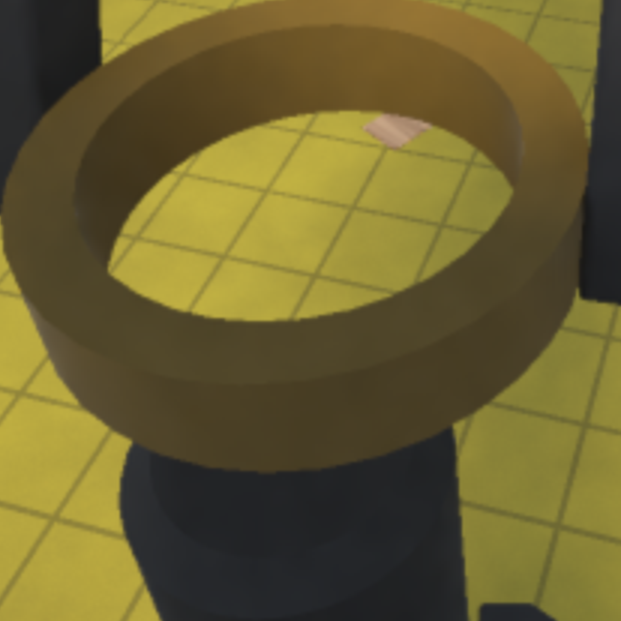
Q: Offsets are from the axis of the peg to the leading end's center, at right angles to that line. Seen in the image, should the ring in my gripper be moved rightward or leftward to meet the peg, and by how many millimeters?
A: Leftward, 3.7 mm

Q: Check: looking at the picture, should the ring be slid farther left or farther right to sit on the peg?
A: Farther left

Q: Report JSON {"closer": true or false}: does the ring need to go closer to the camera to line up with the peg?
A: {"closer": true}

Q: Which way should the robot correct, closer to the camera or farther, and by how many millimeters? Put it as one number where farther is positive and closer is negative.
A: -3.6 mm

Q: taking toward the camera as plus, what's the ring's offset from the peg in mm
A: -3.6 mm
